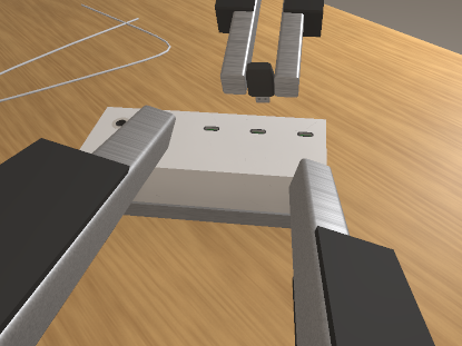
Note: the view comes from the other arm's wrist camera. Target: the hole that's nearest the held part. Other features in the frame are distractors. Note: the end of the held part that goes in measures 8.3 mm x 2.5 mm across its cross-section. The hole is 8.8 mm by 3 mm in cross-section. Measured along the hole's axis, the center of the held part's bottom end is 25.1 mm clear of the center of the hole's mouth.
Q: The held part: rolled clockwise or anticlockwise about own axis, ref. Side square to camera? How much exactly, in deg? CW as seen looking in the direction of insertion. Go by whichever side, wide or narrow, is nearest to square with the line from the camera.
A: Hard to tell from this view: probably between 21 deg clockwise and 10 deg anticlockwise. I'd look again from closer, or from another side.

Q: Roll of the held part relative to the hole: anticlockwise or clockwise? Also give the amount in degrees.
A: Hard to tell from this view: probably between 5 deg clockwise and 26 deg anticlockwise. A closer look or another angle would help.

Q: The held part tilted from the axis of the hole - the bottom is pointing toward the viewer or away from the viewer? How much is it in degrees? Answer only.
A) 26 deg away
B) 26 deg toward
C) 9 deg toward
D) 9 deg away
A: D

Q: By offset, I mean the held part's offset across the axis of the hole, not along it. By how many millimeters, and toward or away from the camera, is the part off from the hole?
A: 3.6 mm toward the camera.

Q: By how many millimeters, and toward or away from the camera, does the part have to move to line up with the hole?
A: 3.6 mm away from the camera.

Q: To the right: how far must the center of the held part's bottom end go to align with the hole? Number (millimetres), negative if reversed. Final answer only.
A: -3.4

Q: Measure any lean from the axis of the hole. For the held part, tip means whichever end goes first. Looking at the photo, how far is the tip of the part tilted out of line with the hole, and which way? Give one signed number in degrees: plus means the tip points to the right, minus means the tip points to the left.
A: 4°

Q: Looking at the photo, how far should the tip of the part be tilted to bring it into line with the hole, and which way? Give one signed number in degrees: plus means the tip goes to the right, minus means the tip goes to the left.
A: -4°
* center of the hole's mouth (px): [257, 131]
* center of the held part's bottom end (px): [263, 101]
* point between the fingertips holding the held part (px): [259, 86]
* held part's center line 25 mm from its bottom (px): [259, 67]
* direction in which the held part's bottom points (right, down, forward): [0.08, 0.60, 0.80]
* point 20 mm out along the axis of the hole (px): [257, 105]
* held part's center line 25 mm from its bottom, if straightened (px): [262, 63]
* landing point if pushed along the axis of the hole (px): [263, 135]
